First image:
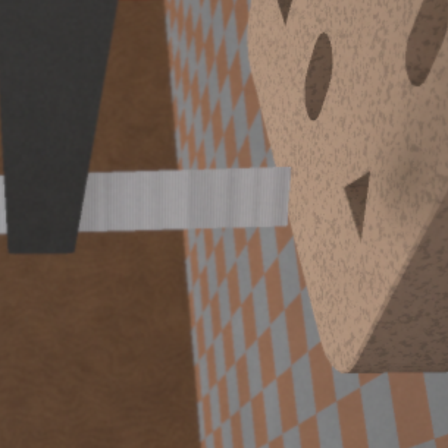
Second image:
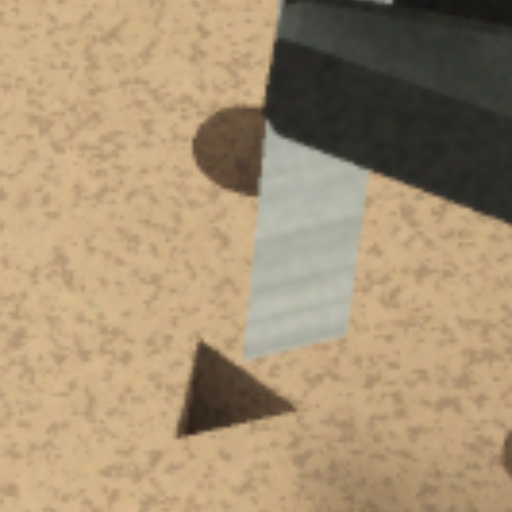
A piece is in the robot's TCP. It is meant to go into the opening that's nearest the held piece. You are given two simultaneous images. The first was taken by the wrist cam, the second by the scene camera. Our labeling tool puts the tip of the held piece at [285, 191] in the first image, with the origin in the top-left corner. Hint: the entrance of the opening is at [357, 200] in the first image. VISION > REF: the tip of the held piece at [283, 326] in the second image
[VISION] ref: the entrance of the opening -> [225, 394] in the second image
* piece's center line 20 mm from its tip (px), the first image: [131, 195]
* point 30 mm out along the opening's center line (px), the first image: [132, 204]
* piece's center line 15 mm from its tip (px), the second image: [299, 181]
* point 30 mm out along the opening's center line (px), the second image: [270, 120]
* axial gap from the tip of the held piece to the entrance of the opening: 11 mm
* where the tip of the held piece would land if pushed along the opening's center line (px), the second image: [266, 416]
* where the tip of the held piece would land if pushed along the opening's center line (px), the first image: [367, 189]
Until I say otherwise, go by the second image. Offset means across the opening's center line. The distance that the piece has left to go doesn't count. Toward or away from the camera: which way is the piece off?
Toward the camera
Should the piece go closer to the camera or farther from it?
Farther
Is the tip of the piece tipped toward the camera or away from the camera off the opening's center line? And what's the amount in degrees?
toward, 2°
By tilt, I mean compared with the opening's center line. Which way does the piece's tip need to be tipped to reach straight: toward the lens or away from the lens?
Away from the lens, by 2°.
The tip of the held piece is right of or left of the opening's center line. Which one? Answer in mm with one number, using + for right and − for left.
3
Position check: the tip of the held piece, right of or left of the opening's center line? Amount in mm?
right, 3 mm
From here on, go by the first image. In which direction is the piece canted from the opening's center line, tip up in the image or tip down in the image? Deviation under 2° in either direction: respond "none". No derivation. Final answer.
none
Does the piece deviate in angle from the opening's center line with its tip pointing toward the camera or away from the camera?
toward
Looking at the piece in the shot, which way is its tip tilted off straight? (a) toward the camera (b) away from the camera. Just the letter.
a
